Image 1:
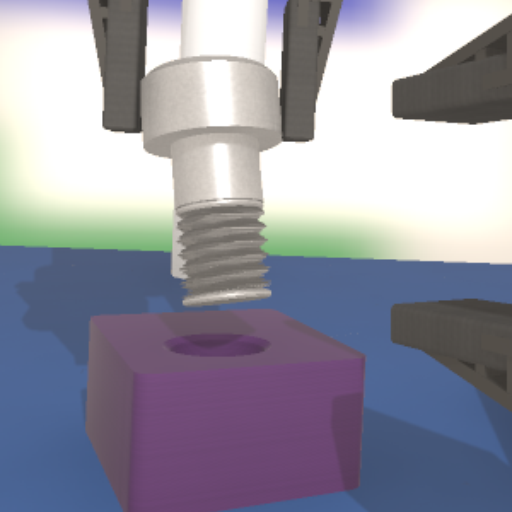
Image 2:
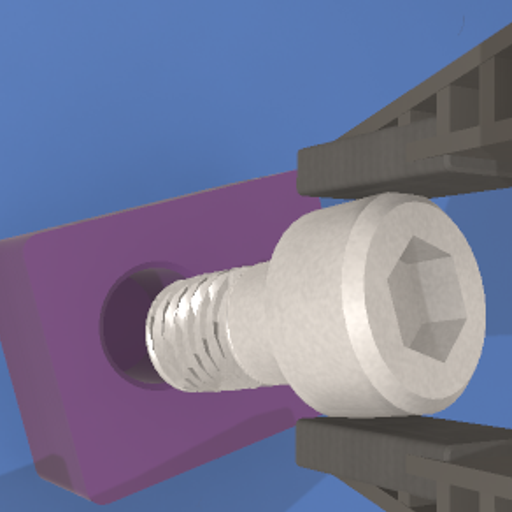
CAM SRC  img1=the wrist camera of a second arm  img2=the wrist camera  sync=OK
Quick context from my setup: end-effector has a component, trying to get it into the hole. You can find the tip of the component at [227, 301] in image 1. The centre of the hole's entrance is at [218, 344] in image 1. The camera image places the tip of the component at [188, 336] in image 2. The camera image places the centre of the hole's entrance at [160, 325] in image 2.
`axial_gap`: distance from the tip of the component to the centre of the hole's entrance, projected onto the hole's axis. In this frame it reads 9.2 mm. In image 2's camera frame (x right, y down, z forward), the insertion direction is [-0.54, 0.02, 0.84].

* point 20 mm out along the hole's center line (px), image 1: [222, 252]
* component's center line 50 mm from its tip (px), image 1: [209, 83]
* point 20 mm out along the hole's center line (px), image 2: [212, 327]
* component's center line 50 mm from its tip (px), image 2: [418, 300]
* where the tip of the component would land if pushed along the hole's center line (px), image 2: [165, 334]
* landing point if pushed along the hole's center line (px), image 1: [225, 343]
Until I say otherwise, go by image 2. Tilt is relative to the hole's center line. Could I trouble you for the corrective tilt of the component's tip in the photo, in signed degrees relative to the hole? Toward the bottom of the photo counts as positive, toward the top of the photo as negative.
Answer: -8°
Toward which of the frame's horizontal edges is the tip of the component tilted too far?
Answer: Toward the bottom edge
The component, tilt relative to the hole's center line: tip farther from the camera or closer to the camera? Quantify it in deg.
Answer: closer, 12°
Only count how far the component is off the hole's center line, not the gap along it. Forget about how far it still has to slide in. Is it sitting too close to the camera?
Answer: No
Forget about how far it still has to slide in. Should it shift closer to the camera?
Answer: Yes
